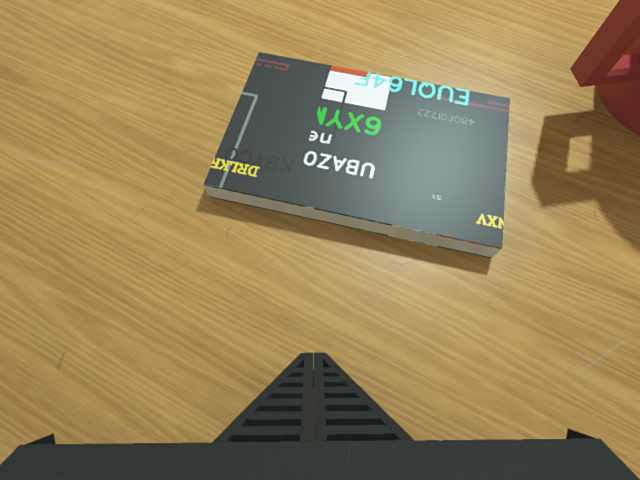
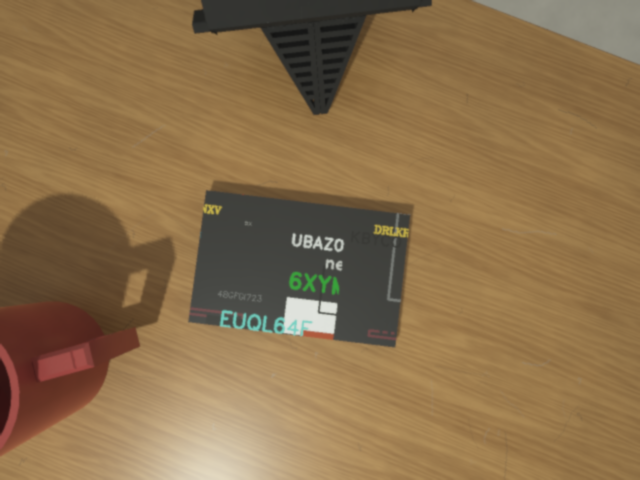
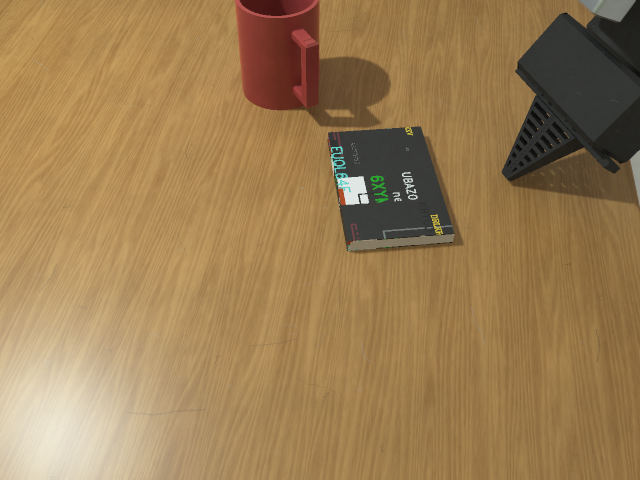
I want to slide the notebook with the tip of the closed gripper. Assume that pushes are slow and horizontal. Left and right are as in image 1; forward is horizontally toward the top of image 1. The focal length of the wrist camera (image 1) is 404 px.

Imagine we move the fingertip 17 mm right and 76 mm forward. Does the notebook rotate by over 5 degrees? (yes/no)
no
